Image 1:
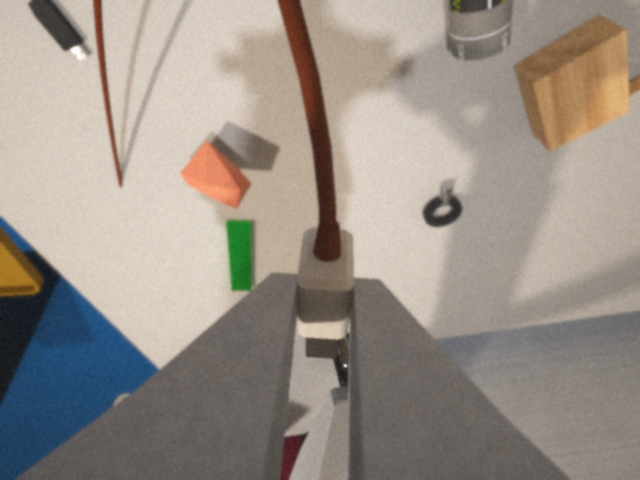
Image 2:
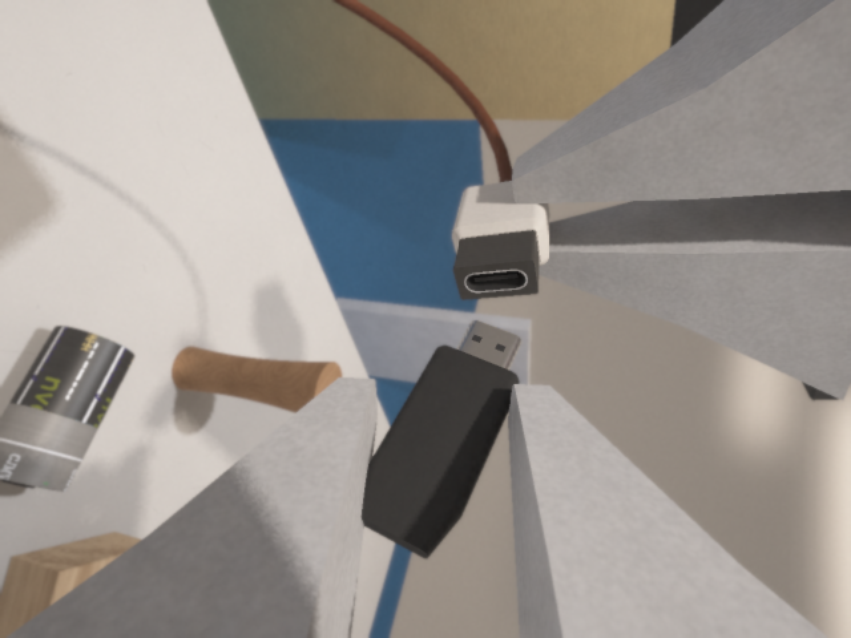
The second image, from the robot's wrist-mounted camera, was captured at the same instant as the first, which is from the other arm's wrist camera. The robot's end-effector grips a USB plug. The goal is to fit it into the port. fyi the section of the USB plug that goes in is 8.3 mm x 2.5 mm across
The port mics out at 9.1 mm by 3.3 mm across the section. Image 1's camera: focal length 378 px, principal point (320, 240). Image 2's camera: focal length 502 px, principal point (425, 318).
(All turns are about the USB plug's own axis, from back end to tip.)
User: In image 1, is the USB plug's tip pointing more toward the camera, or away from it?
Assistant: Toward
